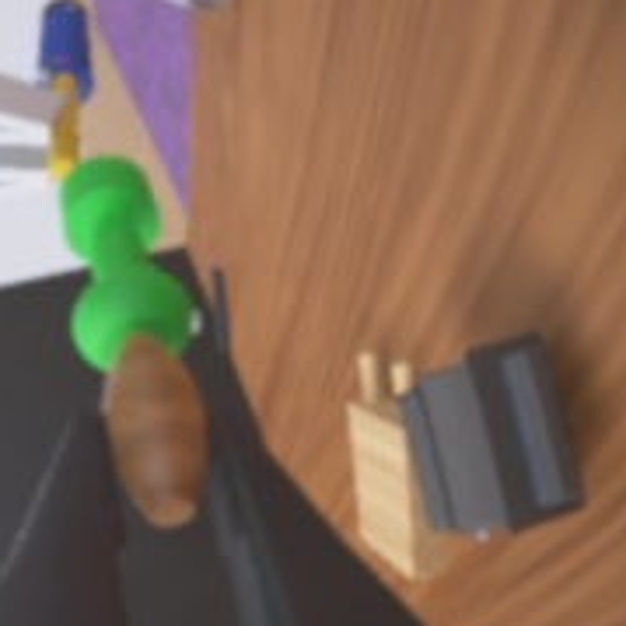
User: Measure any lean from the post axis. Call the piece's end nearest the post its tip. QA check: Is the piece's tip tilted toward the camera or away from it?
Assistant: The tip is tilted 4° toward the camera.

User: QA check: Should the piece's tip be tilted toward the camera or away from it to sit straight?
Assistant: The tip should be tilted 4° away from the camera.

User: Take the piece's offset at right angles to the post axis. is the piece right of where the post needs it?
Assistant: yes

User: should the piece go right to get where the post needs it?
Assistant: no

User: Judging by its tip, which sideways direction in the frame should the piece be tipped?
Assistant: Right

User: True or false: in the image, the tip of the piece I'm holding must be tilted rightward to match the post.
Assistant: True

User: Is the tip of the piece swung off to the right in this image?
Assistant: No.

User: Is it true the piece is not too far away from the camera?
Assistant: Yes

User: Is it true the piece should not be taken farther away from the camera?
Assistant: No

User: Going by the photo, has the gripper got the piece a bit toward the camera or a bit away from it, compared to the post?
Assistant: A bit toward the camera, 2 mm.
